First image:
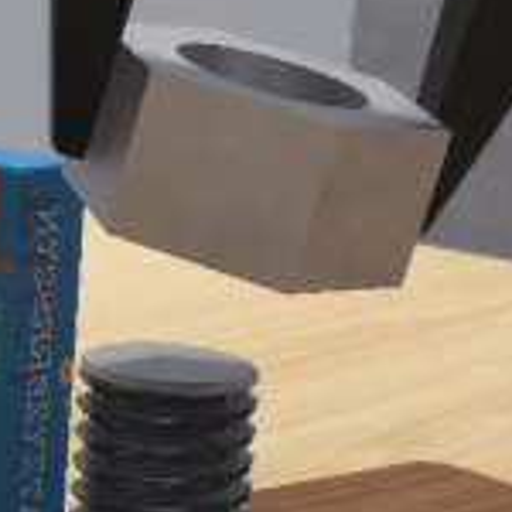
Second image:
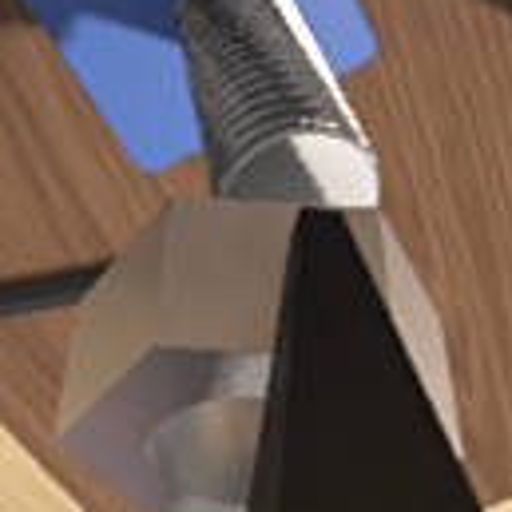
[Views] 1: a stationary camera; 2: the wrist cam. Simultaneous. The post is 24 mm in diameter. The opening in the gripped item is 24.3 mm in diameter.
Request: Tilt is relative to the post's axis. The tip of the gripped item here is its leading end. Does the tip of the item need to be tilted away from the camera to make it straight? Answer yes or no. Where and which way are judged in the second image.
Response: yes
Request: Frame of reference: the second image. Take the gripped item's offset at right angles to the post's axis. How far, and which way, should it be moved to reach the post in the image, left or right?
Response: 9.2 mm right
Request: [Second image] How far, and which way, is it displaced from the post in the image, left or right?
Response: 9.2 mm left
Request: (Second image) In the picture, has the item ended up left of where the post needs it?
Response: Yes
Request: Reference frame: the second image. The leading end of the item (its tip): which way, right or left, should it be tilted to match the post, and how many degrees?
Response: Left, 12°
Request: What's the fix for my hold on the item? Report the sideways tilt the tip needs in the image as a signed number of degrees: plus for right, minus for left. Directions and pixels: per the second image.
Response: -12°
